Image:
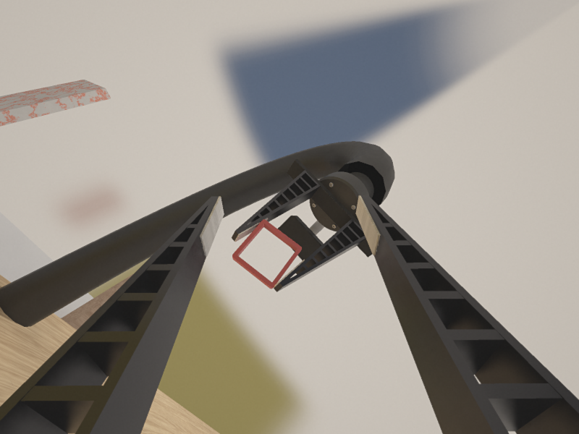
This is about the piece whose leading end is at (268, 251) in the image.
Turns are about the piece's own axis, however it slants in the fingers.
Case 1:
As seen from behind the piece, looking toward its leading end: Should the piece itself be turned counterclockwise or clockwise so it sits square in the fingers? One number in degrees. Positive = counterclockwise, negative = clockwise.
12
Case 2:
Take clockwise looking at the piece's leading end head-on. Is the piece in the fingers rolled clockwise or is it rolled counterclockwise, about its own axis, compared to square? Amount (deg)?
counterclockwise, 12°
